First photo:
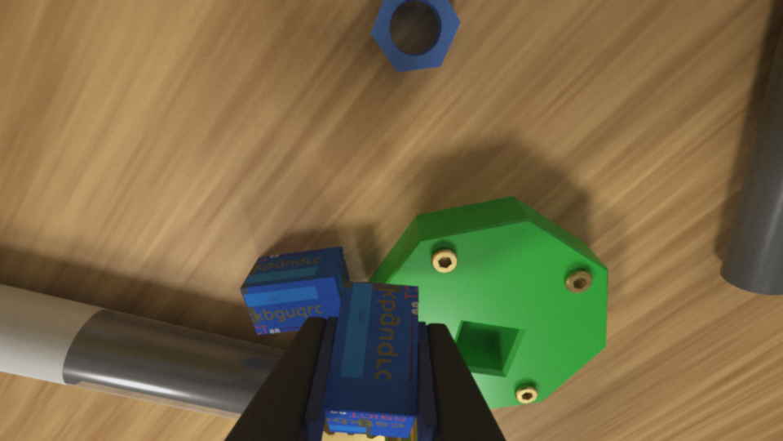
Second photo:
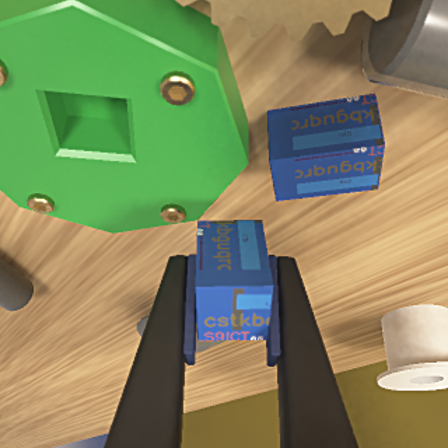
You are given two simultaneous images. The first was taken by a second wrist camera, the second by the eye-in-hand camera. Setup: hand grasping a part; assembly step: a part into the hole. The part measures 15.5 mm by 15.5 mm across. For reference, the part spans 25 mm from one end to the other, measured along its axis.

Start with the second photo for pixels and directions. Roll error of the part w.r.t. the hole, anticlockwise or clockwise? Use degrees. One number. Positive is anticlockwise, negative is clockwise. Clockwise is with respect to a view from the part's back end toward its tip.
6.5
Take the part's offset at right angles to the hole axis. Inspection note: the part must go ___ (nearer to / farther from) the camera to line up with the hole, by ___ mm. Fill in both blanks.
Nearer to, 20.3 mm
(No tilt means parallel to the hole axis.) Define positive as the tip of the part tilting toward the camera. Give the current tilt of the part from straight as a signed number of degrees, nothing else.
-23.8
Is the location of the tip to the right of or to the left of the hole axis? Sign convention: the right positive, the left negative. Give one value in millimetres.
33.8
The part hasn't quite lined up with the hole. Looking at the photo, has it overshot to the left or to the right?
It has overshot to the right.
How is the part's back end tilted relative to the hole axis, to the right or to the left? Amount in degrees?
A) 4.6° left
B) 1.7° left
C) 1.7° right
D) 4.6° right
B
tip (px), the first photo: [380, 300]
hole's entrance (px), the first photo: [484, 349]
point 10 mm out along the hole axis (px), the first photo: [492, 378]
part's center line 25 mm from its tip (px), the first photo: [369, 424]
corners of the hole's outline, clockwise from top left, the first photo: [463, 323], [521, 331], [503, 374], [449, 366]
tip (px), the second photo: [229, 246]
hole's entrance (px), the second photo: [90, 129]
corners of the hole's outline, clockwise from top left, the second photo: [42, 95], [126, 103], [130, 158], [59, 152]
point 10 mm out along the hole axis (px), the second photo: [83, 166]
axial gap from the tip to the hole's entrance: 13.3 mm
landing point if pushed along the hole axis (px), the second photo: [229, 202]
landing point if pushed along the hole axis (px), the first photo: [382, 268]
